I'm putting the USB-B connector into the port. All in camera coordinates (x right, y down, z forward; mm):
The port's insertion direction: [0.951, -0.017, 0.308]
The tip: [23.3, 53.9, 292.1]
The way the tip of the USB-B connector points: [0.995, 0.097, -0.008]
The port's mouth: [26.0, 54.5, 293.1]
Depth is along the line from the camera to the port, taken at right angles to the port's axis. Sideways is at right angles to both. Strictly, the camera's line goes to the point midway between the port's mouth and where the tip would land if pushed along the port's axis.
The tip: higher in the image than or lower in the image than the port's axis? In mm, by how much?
1 mm higher

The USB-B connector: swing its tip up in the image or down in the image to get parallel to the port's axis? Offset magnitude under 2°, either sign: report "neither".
Up

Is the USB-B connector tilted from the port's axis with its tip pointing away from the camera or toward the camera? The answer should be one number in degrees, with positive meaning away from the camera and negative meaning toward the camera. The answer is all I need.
-17

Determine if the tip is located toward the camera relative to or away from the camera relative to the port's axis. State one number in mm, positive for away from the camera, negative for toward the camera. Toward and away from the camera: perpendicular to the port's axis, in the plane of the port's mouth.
0
